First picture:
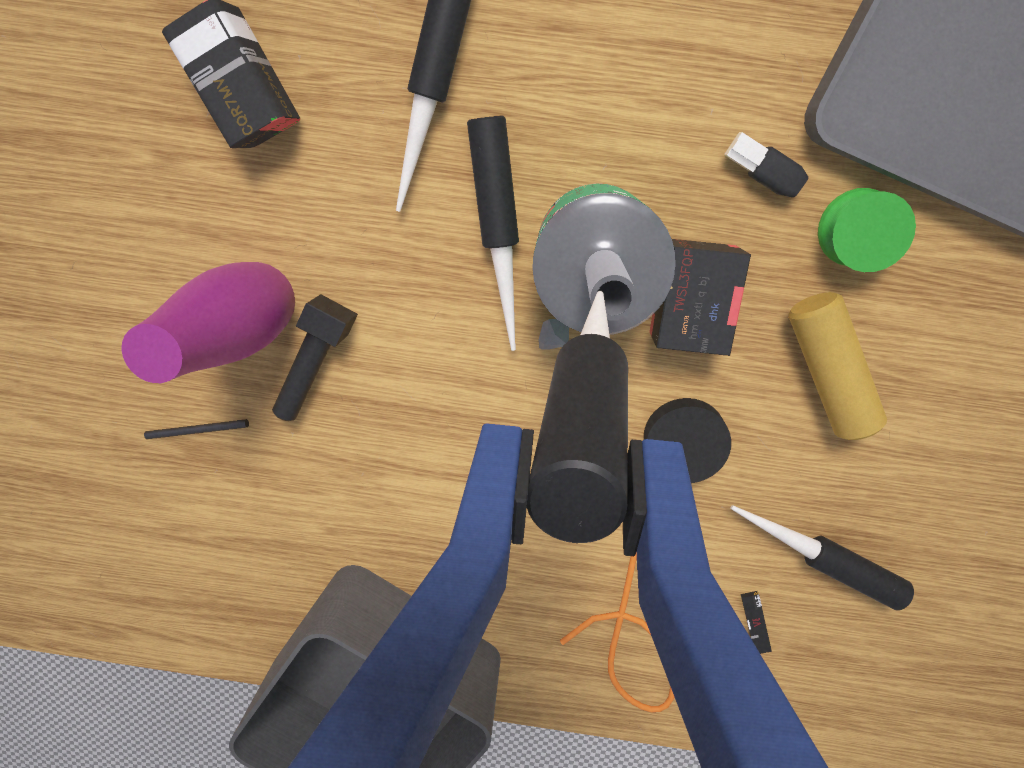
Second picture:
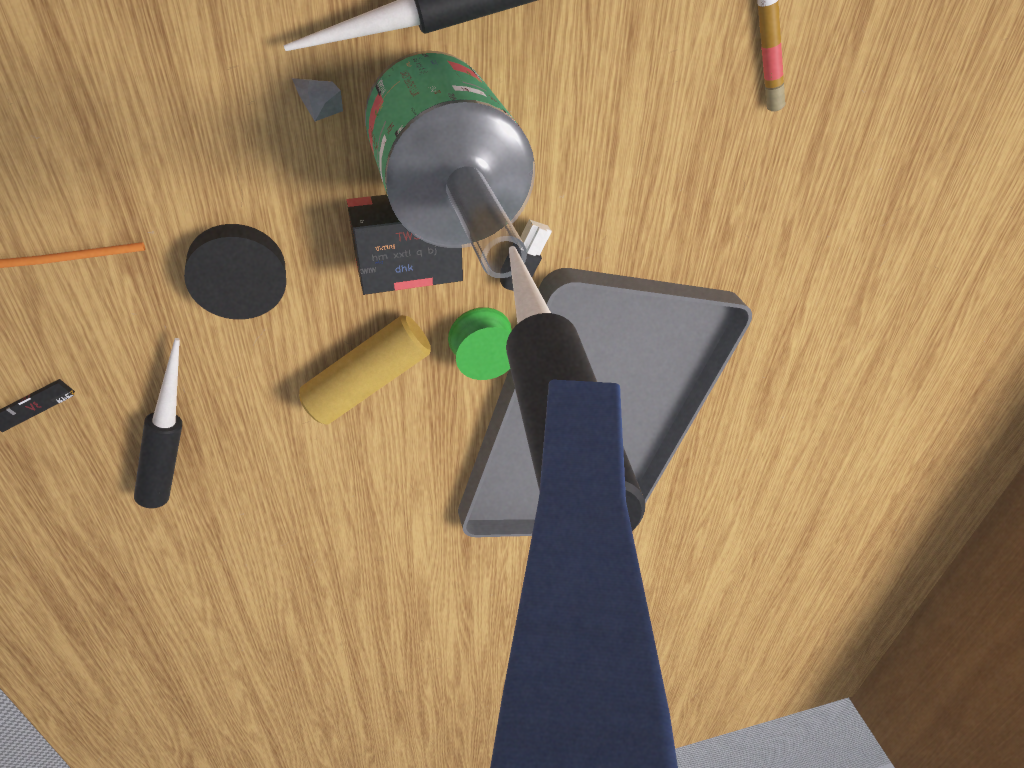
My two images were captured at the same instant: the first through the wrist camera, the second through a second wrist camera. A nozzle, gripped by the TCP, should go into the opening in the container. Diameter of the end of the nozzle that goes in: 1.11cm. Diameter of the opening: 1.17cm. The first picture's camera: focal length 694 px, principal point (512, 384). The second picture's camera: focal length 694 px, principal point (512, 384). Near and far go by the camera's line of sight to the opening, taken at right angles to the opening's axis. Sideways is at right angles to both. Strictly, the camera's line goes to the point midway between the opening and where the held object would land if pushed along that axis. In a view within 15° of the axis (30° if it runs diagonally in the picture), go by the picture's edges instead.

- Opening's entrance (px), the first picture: (613, 298)
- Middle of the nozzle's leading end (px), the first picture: (599, 294)
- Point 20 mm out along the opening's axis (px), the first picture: (618, 312)
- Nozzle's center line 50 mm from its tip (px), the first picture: (592, 358)
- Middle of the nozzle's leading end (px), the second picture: (512, 249)
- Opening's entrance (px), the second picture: (504, 257)
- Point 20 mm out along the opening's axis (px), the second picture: (521, 290)
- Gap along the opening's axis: 4.1 mm
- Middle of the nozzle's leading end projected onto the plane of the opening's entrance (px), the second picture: (508, 243)
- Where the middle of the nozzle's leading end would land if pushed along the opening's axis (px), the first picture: (599, 291)
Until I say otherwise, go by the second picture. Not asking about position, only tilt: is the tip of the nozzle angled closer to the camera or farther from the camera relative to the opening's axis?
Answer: Farther
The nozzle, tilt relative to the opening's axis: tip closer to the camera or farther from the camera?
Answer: Farther
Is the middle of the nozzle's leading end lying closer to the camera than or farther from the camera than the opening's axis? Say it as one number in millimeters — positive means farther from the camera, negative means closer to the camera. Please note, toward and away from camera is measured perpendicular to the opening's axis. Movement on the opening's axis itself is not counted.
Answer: -3.8
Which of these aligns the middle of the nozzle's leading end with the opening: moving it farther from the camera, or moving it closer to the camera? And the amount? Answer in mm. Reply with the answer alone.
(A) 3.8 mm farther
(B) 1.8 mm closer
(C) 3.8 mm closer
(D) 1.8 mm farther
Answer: A
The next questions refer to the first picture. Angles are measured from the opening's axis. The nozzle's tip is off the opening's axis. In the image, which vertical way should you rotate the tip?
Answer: Down
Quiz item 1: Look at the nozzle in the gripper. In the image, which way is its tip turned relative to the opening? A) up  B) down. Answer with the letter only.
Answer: A
